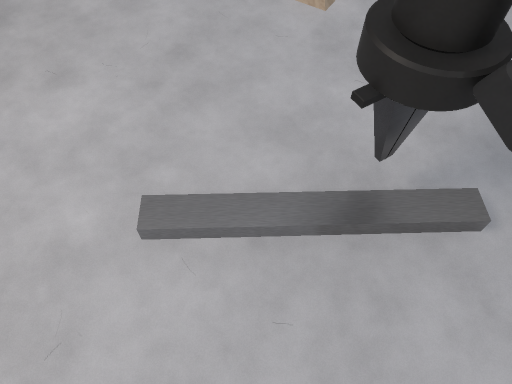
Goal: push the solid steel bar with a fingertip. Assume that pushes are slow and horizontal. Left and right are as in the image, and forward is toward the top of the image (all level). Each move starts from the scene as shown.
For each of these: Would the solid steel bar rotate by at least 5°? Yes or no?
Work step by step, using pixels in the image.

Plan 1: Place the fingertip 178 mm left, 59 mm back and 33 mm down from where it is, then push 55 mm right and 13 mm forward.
Center of mass: [312, 213]
Path: [139, 247] to [216, 232]
The line of the push goes through the center of mass.
That leaves almost no lever to turn it.
Answer: No

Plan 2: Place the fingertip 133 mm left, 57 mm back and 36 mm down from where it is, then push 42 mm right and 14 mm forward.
Center of mass: [312, 213]
Path: [202, 246] to [259, 230]
Looking along the push, its line passes 1 mm right of the center of mass.
That leaves almost no lever to turn it.
Answer: No
